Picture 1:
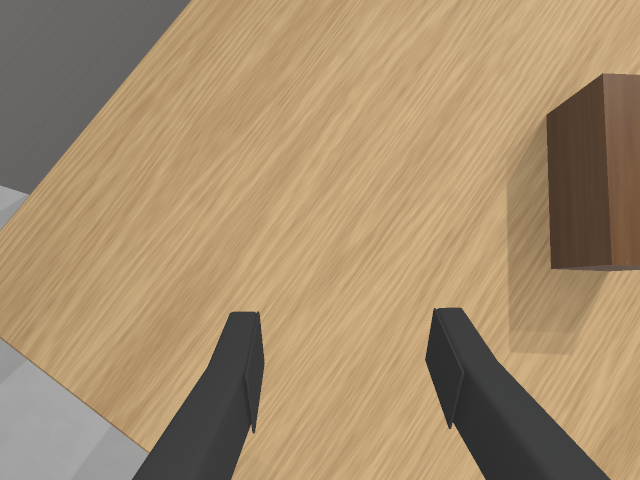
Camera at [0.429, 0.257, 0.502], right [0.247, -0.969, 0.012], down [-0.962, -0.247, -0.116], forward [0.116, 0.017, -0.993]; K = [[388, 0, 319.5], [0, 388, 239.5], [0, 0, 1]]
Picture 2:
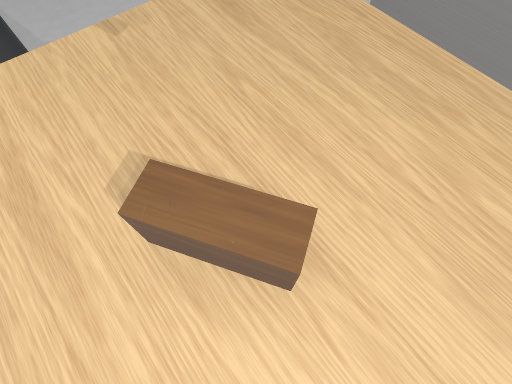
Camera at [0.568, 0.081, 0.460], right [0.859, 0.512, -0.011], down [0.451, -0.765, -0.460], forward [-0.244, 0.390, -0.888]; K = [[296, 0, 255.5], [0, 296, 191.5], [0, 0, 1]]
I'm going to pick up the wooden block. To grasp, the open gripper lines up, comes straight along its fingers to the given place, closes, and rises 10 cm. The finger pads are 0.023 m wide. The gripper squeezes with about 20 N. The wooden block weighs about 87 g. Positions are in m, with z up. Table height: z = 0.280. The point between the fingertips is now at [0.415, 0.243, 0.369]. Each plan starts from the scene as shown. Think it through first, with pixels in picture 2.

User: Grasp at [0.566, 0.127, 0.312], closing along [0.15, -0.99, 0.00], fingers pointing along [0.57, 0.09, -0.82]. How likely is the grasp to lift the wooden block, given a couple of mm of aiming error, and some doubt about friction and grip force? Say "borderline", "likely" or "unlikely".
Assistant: Open fingertips: [282, 310] and [316, 207]
Their height above the table: 0.032 m
Way in: clear.
The fingers overlap it by 0.025 m from their tips.
Width at the pads: 0.033 m
Once gripped, the pads press on it head-on.
Weight: about 87 g
Center of mass: [222, 227]
The pads can hold that.
Answer: likely

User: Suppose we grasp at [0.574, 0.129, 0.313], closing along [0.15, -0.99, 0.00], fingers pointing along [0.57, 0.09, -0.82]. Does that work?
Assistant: Open fingertips: [301, 315] and [333, 211]
Their height above the table: 0.033 m
Way in: clear.
The fingers overlap it by 0.024 m from their tips.
Width at the pads: 0.033 m
Once gripped, the pads press on it head-on.
Weight: about 87 g
Center of mass: [222, 227]
The pads can hold that.
Answer: Yes.

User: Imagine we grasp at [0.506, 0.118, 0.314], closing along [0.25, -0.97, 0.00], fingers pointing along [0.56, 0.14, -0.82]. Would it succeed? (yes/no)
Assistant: Open fingertips: [173, 262] and [212, 169]
Their height above the table: 0.034 m
Way in: clear.
The fingers overlap it by 0.023 m from their tips.
Width at the pads: 0.034 m
Once gripped, the pads press on it head-on.
Weight: about 87 g
Center of mass: [222, 227]
The pads can hold that.
Answer: yes

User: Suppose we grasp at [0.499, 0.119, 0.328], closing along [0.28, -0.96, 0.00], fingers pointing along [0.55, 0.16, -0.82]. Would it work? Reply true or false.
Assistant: Open fingertips: [156, 245] and [198, 148]
Their height above the table: 0.048 m
Way in: clear.
The fingers overlap it by 0.005 m from their tips.
Width at the pads: 0.034 m
Once gripped, the pads press on it about 5° from head-on.
Weight: about 87 g
Center of mass: [222, 227]
The pads can hold that.
Answer: true

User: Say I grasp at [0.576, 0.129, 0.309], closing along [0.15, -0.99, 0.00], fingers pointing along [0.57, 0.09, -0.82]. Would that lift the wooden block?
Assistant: Open fingertips: [303, 318] and [334, 215]
Their height above the table: 0.029 m
Way in: clear.
The fingers overlap it by 0.029 m from their tips.
Width at the pads: 0.033 m
Once gripped, the pads press on it head-on.
Weight: about 87 g
Center of mass: [222, 227]
The pads can hold that.
Answer: Yes
